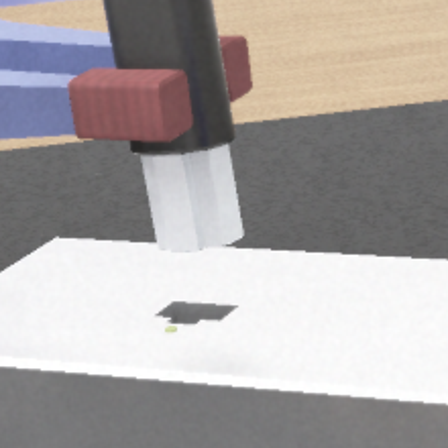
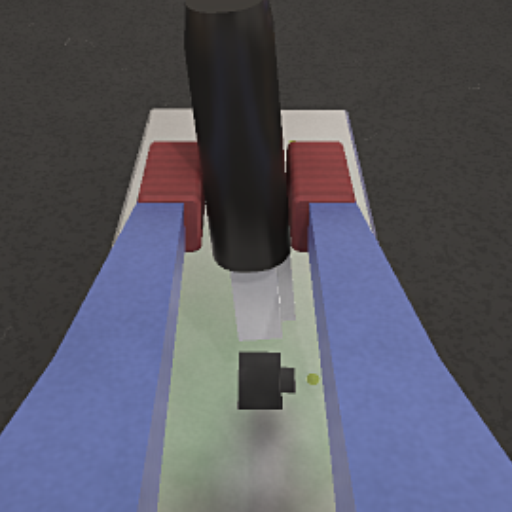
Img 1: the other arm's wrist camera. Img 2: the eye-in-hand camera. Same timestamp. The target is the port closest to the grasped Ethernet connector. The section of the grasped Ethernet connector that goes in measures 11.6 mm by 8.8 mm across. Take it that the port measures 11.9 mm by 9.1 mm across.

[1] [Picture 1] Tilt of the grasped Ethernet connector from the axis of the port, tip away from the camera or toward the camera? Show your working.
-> If it were straight, the grasped Ethernet connector would be seen about 72° from end-on
It's seen about 79° from end-on
Its back end leans 79 - 72 = 7° away from the camera, so its tip points toward the camera
So: toward
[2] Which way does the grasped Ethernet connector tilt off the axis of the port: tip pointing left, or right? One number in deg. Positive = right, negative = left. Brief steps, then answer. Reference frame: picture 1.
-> Tip at [201, 243]
30 mm back along its center line: [166, 46]
If it were straight, that would be at [174, 49]
The difference has a component of 8.1 px left
At about 6.78 px/mm, that's 8.1 / 6.78 = 1.2 mm
Its back end leans asin(1.2 / 30) = 2° that way, so its tip points right
So: 2
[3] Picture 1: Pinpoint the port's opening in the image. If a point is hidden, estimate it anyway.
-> [196, 311]
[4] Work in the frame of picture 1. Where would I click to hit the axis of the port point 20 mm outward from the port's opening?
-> [179, 188]
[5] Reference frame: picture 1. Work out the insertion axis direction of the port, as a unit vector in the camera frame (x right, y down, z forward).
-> [0.07, 0.89, 0.45]
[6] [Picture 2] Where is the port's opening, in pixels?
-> [259, 379]
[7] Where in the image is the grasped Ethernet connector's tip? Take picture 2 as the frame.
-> [259, 311]
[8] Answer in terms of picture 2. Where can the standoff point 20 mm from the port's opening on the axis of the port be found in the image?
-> [260, 275]
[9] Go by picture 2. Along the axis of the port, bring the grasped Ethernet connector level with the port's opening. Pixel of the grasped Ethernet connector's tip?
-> [259, 367]
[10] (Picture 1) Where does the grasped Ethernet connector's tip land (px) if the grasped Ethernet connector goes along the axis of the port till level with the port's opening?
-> [210, 311]
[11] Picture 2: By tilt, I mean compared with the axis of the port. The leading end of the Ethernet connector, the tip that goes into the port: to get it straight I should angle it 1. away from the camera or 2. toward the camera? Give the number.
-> 2
